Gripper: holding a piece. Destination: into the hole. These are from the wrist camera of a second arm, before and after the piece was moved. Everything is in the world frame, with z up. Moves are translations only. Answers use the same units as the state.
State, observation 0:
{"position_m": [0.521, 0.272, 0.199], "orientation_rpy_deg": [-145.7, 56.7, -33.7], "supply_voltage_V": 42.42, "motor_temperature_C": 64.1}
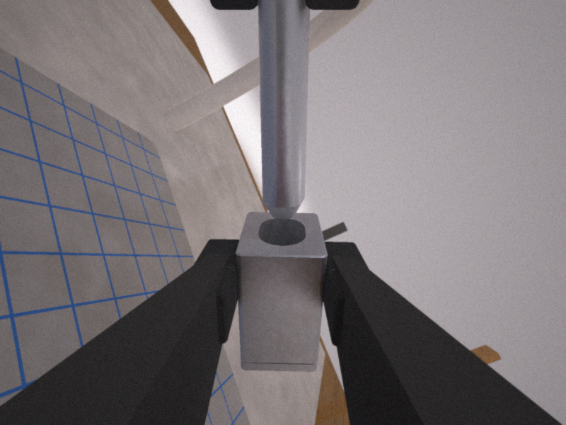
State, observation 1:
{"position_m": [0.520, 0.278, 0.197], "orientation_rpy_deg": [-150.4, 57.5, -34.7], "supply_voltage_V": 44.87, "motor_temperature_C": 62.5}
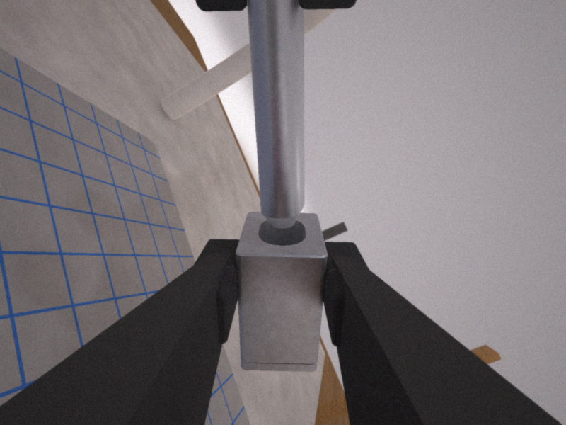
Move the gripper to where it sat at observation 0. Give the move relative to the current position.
[0.001, -0.006, 0.002]
